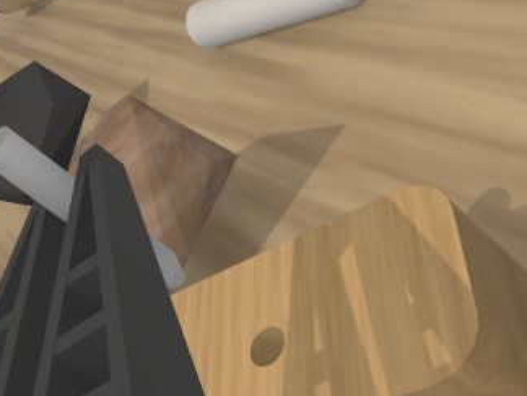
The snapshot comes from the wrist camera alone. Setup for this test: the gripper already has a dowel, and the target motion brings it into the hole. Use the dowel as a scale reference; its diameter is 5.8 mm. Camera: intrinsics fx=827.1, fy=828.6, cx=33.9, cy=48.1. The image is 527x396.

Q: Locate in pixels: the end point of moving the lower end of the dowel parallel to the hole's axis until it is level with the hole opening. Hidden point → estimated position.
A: [265, 345]

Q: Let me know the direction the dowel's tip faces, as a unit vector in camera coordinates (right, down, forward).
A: [0.75, 0.60, 0.28]

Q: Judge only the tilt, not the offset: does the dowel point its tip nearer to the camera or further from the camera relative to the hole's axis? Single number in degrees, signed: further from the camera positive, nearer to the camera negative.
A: -0.1

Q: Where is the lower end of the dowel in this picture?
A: [178, 280]

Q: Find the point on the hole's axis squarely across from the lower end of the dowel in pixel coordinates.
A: [179, 280]

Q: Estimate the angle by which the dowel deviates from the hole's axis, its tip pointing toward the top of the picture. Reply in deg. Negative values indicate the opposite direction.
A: 0.2

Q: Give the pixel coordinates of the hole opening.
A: [267, 346]
